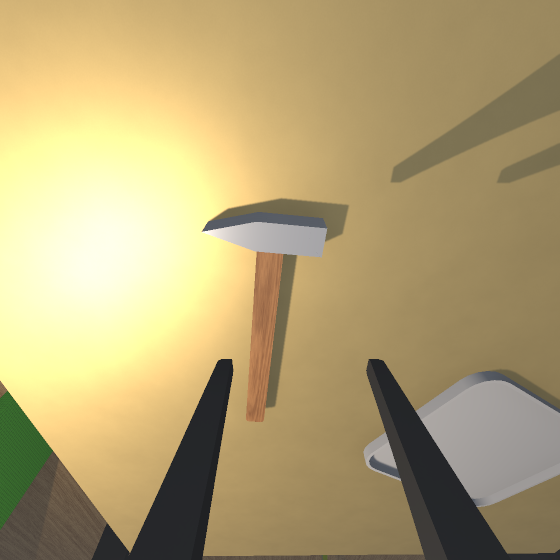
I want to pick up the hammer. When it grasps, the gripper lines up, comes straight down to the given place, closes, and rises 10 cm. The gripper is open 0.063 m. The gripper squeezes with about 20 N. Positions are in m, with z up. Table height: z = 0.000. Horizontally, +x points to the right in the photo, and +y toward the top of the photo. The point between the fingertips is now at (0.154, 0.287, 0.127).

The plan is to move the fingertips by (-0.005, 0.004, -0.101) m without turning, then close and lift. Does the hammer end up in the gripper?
No
